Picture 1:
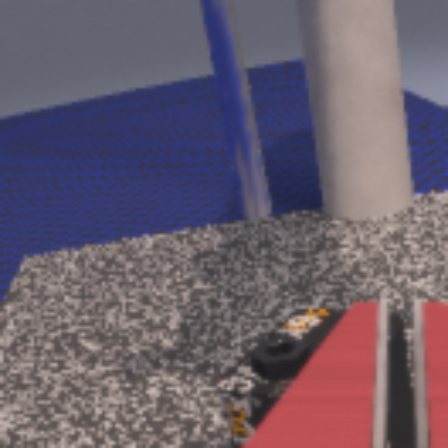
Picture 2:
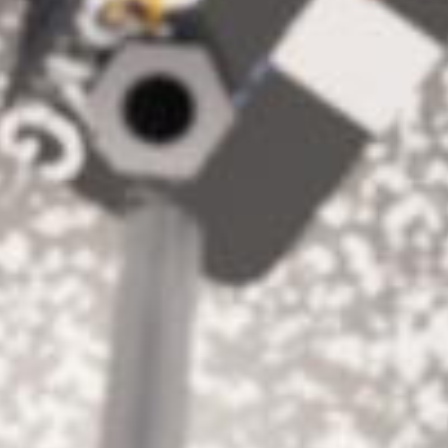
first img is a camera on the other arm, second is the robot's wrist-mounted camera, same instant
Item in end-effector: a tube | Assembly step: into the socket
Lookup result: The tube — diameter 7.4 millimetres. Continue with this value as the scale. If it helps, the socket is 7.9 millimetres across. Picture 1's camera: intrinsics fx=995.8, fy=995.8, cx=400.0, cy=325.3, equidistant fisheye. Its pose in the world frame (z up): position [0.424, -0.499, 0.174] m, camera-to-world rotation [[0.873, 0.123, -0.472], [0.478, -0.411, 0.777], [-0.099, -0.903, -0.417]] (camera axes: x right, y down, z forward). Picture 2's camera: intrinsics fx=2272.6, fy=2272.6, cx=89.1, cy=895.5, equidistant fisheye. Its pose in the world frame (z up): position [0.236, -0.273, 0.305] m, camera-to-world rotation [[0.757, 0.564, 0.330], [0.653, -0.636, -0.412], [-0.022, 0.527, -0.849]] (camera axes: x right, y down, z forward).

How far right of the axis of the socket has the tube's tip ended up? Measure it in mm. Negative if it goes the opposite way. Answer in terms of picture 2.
0

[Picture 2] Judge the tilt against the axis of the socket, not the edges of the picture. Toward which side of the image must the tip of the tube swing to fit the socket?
Left

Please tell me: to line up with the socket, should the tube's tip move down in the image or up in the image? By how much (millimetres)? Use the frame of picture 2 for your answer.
up, 4 mm

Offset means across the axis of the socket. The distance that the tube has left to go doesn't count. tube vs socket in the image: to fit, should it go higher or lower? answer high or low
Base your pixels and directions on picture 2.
high

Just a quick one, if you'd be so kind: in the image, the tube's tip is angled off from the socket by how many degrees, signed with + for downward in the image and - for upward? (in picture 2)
-14°

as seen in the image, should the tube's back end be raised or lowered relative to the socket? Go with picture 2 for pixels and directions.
it should be raised.

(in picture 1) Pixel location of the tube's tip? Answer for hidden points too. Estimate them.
(257, 211)

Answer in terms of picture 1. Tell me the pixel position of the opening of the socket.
(279, 348)

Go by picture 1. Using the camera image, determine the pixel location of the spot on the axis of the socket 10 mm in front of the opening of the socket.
(273, 314)

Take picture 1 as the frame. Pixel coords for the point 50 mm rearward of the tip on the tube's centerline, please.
(221, 25)

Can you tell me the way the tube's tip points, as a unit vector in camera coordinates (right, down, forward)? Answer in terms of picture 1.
[0.09, 0.78, 0.62]

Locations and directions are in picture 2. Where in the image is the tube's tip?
(160, 238)

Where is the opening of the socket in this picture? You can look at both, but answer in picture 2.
(158, 109)

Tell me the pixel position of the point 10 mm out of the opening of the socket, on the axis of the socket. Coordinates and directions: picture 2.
(159, 129)

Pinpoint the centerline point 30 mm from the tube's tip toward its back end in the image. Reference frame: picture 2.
(145, 415)

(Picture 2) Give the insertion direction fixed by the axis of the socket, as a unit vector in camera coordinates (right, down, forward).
[0.02, -0.53, 0.85]

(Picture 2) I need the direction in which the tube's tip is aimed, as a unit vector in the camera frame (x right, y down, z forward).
[0.07, -0.71, 0.70]

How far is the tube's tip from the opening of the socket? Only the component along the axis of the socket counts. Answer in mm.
40 mm

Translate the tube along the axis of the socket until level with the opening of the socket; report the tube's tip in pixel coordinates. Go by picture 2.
(158, 144)

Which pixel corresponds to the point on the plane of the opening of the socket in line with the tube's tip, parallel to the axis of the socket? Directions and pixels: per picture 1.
(280, 354)

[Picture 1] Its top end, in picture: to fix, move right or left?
right

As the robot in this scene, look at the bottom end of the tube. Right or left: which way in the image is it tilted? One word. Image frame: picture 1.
right
